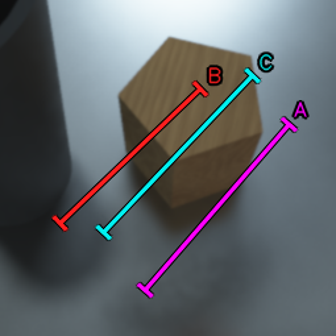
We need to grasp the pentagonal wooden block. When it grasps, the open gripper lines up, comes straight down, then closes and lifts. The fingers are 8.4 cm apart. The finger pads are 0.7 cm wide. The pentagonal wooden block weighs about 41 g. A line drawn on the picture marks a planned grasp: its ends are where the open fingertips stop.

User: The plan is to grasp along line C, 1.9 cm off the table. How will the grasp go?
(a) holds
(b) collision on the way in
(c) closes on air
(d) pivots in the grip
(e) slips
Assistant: a
